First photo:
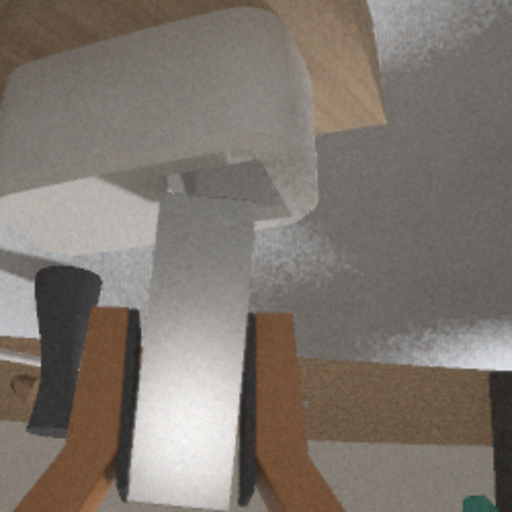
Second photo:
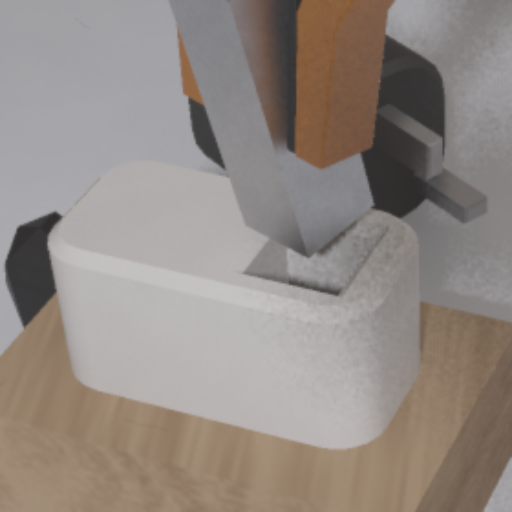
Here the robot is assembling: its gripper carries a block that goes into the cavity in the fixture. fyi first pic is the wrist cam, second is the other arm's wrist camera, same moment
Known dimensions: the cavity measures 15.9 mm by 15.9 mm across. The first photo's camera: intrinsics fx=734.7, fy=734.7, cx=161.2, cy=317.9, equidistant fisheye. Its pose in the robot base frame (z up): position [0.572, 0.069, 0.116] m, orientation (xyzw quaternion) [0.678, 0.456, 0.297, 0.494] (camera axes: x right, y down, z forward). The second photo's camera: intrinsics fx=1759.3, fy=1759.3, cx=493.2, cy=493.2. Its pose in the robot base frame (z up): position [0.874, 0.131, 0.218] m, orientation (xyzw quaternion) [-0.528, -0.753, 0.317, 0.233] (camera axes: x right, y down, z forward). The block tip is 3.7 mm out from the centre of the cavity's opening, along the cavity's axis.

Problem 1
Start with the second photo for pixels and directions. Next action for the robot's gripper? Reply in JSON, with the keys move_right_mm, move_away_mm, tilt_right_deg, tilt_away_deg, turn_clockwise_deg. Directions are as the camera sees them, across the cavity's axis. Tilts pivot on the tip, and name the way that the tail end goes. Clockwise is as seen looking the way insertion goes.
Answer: {"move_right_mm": -0.4, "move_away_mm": -3.4, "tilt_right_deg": 10, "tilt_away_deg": 4, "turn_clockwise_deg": -23}
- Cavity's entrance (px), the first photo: (221, 198)
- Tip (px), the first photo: (207, 210)
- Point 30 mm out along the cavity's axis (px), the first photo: (217, 375)
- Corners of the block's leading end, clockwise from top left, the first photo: (160, 191), (256, 200), (249, 227), (164, 219)
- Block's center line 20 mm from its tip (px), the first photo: (195, 334)
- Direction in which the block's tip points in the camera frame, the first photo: [0.10, -0.98, 0.15]
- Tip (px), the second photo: (309, 216)
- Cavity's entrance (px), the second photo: (309, 248)
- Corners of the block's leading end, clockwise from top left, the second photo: (245, 226), (310, 174), (374, 205), (308, 259)
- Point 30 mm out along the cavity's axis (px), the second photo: (297, 76)
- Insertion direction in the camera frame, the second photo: [-0.02, 0.72, 0.69]
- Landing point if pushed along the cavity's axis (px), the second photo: (311, 235)
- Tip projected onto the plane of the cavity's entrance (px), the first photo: (208, 190)
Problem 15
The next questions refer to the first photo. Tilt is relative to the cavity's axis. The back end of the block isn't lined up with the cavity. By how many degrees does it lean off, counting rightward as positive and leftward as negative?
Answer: -4°
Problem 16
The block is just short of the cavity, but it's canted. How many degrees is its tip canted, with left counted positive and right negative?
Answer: -4°
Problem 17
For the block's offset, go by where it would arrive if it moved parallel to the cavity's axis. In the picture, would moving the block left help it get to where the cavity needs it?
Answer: No
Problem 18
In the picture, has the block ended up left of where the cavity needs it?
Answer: Yes
